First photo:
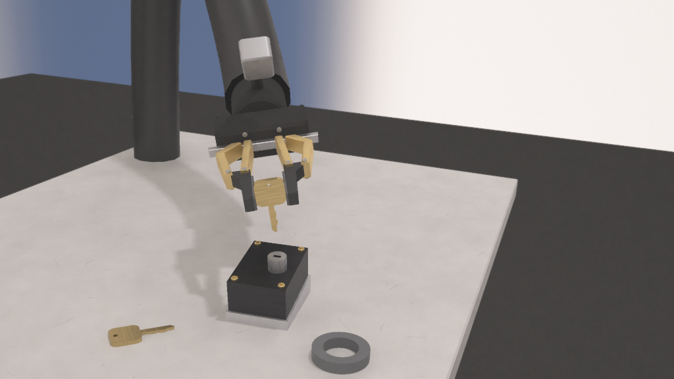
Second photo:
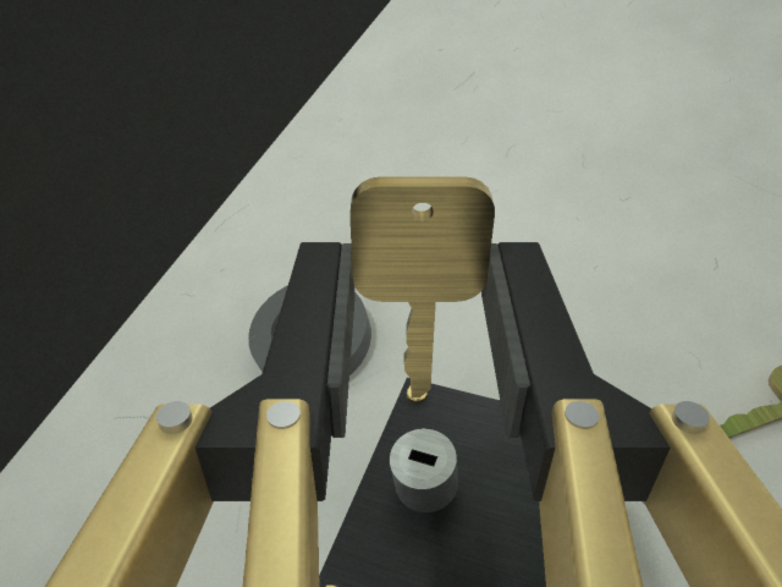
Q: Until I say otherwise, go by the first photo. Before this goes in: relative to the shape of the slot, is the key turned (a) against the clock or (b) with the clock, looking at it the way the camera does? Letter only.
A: a

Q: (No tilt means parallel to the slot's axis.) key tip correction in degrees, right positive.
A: -6.0

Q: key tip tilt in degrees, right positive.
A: 6.0

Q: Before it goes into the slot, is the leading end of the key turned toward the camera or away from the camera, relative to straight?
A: away

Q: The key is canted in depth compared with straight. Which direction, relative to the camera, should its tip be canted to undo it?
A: Toward the camera

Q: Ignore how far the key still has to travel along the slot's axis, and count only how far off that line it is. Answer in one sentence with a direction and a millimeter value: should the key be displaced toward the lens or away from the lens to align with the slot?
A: It should be displaced 1.1 mm away from the lens.
